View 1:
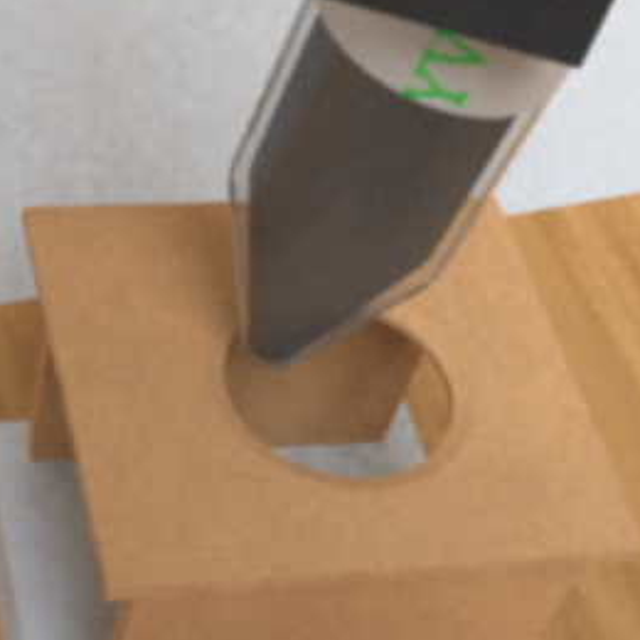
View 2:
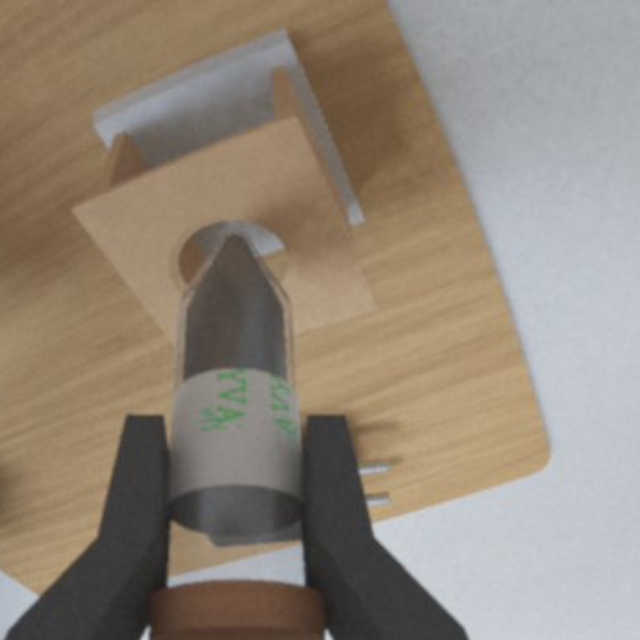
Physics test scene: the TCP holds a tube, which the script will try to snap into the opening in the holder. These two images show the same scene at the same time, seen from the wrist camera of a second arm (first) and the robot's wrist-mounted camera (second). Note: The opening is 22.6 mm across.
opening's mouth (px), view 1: (340,379)
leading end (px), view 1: (267,351)
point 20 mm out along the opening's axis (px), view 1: (404,219)
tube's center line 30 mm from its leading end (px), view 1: (396,103)
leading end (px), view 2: (235,239)
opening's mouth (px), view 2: (233,267)
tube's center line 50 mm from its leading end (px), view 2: (235,470)
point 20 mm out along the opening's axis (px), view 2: (232,336)
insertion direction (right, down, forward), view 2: [-0.02, -0.78, 0.62]
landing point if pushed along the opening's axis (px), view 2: (235,238)
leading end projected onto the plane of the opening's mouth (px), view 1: (266,354)
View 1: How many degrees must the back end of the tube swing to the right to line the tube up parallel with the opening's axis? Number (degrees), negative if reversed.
-7
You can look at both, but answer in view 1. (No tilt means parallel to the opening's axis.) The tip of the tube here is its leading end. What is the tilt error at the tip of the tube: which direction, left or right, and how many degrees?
Left, 7°
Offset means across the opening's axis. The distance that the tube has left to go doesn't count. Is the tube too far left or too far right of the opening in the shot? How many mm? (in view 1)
Left, 7.5 mm
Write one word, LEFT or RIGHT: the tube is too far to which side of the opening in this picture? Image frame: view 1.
LEFT
